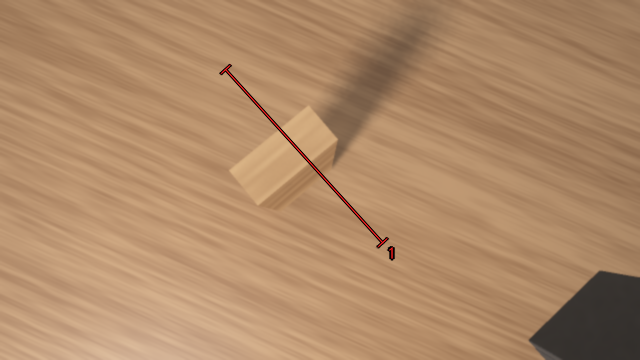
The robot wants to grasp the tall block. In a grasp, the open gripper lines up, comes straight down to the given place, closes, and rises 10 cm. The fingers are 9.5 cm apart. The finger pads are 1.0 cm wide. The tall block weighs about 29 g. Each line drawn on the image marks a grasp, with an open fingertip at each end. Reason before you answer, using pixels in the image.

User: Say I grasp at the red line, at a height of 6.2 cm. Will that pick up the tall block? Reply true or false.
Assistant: Open fingertips: (225, 69) and (382, 242)
Way in: clear.
The fingers overlap it by 2.2 cm from their tips.
Width at the pads: 1.5 cm
Once gripped, the pads press on it head-on.
Weight: about 29 g
Center of mass: (291, 169), 0.7 cm horizontally from the middle of where it's gripped
The pads can hold that.
Answer: true
